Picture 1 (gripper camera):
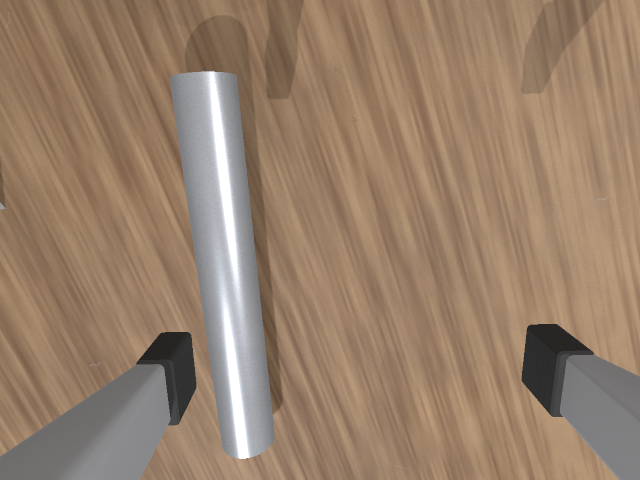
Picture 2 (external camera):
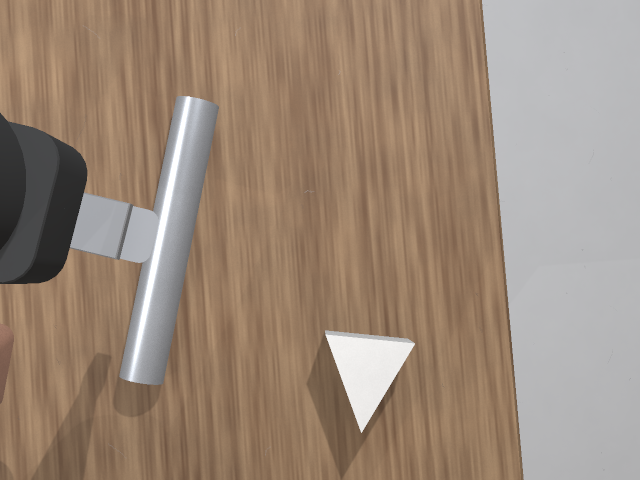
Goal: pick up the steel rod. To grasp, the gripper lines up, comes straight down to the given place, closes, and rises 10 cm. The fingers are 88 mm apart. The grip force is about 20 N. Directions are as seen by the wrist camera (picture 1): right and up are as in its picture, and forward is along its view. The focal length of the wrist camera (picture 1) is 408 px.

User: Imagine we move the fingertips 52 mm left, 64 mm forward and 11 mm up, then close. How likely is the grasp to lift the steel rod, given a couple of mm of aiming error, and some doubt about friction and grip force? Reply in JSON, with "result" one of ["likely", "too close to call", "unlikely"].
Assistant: {"result": "unlikely"}
